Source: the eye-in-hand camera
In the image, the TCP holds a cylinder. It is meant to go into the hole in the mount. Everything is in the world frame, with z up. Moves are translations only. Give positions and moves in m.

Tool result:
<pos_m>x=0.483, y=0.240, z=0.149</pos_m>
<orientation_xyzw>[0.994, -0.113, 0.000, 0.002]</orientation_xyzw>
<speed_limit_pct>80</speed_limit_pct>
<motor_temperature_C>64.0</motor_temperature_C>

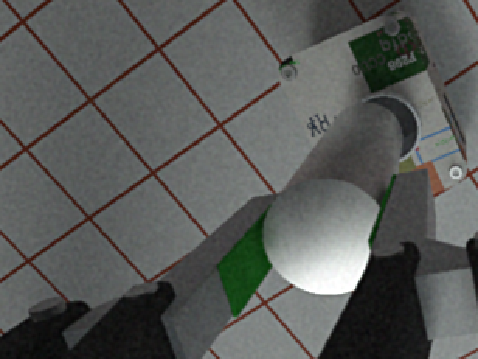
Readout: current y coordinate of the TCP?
0.240 m
